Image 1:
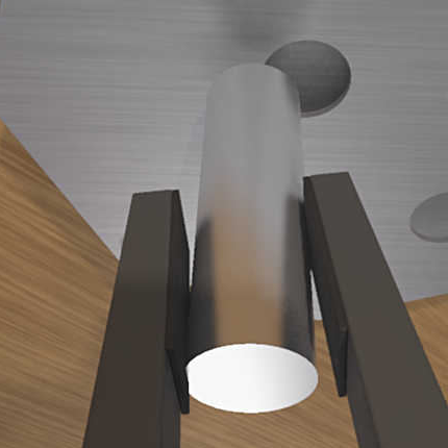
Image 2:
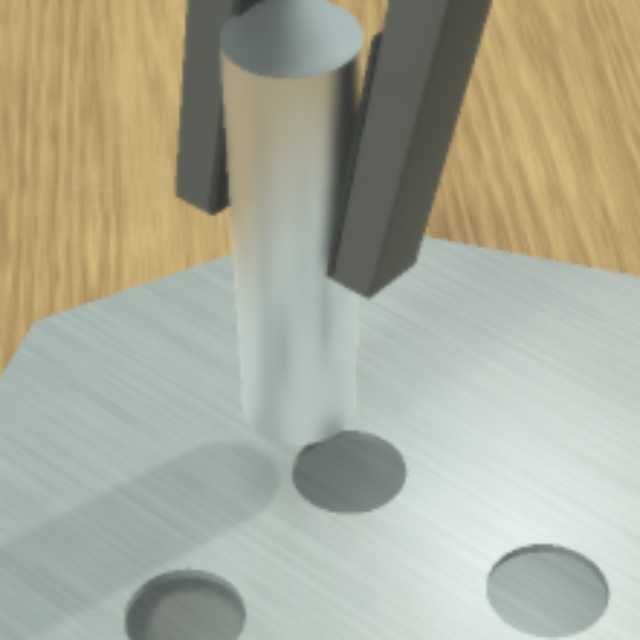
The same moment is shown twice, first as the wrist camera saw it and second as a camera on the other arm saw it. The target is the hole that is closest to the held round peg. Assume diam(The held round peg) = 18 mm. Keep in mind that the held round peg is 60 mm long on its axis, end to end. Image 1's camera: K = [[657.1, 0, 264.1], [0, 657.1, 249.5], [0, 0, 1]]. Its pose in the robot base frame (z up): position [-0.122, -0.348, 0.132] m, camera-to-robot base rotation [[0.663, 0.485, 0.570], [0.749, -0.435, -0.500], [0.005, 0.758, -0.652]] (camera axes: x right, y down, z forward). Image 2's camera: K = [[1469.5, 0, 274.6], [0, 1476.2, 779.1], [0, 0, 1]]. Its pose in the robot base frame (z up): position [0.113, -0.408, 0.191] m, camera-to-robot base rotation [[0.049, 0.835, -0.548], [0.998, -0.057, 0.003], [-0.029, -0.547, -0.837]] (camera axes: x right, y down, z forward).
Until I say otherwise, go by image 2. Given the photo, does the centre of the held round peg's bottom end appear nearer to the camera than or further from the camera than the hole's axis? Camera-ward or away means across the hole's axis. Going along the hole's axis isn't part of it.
Further
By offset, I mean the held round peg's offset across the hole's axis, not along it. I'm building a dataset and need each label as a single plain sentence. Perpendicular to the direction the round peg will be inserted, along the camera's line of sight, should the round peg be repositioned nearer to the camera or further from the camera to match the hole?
It should be repositioned nearer to the camera.
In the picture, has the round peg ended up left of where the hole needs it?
Yes
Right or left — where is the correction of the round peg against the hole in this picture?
Right
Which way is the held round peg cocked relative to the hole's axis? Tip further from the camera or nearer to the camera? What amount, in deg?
0°
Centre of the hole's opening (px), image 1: [305, 81]
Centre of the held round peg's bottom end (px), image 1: [253, 103]
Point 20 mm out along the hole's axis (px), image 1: [310, 145]
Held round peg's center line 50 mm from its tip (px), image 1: [251, 316]
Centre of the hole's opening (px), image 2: [349, 471]
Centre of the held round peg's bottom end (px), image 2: [299, 404]
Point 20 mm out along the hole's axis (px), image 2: [350, 374]
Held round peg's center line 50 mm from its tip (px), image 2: [292, 113]
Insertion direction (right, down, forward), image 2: [0.03, 0.55, 0.84]
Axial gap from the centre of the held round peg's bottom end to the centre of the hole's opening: 8.1 mm
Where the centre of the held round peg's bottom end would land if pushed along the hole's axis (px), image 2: [299, 441]
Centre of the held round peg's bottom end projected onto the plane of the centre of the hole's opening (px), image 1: [253, 79]
